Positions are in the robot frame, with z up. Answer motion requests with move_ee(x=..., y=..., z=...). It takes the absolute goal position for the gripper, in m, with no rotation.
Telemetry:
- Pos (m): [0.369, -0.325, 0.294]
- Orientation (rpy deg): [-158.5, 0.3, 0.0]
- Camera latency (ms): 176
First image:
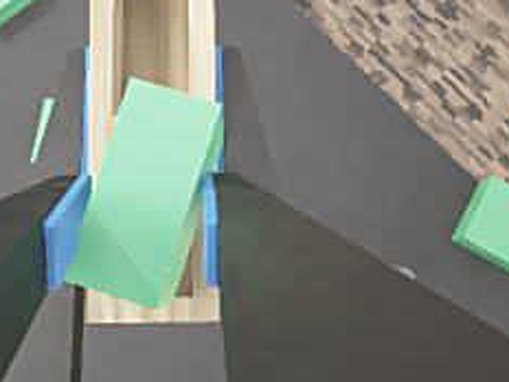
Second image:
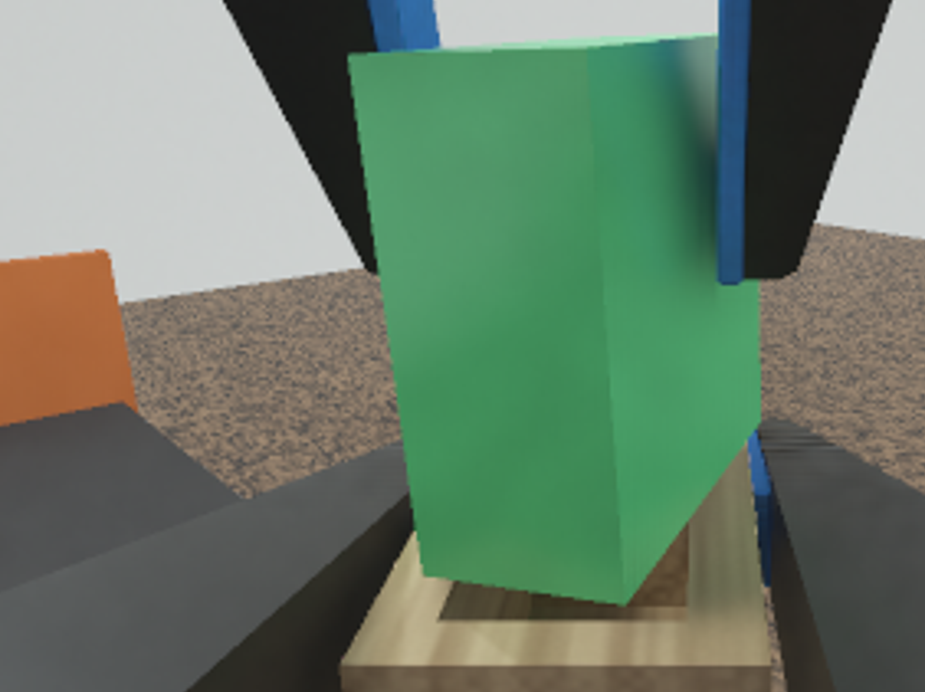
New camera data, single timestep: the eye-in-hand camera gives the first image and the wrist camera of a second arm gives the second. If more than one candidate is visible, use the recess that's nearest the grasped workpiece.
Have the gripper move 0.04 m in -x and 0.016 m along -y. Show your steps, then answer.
Now at [0.369, -0.325, 0.294]
Move by [-0.040, -0.016, 0.000]
x: 0.369 - 0.040 = 0.329
y: -0.325 - 0.016 = -0.341
z: 0.294 + 0.000 = 0.294
So: move_ee(x=0.329, y=-0.341, z=0.294)
